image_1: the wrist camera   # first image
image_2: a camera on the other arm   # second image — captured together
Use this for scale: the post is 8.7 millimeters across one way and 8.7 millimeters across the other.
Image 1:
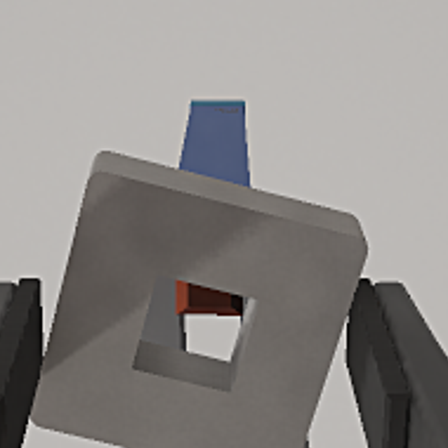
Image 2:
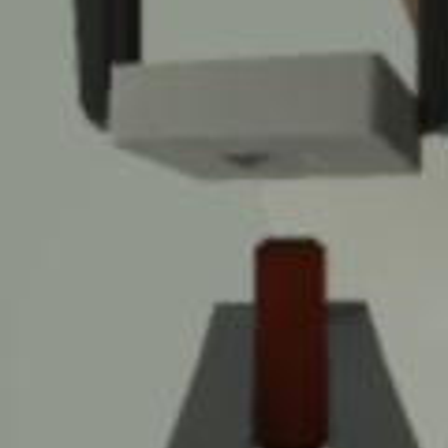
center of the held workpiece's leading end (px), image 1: (195, 306)
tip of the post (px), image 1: (209, 286)
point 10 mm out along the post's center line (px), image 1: (208, 308)
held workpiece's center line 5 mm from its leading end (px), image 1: (195, 321)
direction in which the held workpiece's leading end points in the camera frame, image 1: [0.00, -0.37, 0.93]
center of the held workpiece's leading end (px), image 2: (276, 161)
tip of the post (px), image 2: (290, 240)
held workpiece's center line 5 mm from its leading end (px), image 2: (277, 120)
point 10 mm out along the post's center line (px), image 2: (289, 161)
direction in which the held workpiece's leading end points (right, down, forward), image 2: [-0.01, 1.00, 0.03]
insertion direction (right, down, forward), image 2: [0.01, 1.00, -0.06]
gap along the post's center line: 10.2 mm
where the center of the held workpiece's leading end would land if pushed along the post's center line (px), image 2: (277, 241)
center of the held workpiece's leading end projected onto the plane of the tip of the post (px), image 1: (196, 283)
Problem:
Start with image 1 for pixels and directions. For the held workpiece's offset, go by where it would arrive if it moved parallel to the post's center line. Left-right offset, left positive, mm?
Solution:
1.6 mm
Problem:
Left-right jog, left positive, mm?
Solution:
-1.6 mm
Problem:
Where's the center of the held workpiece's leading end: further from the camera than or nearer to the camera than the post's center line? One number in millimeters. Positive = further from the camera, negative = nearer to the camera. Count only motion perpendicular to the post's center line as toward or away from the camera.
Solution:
-0.2
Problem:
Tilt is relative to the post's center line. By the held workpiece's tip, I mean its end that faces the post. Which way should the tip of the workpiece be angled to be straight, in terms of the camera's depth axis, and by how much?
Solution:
Away from the camera, 5°
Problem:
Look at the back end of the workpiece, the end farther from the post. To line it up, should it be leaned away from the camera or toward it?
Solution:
Toward it
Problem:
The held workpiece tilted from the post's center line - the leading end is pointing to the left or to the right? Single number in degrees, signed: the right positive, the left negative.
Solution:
-2
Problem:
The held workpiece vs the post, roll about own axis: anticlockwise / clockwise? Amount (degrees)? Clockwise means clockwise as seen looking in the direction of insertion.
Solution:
15° clockwise
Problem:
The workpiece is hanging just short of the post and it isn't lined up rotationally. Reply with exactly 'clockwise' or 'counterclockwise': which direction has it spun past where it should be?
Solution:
clockwise
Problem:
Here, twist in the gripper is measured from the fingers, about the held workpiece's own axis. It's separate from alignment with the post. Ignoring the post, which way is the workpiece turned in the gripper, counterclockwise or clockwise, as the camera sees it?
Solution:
It's turned clockwise in the gripper.
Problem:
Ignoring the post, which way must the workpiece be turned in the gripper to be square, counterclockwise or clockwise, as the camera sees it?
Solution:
It must be turned counterclockwise in the gripper.
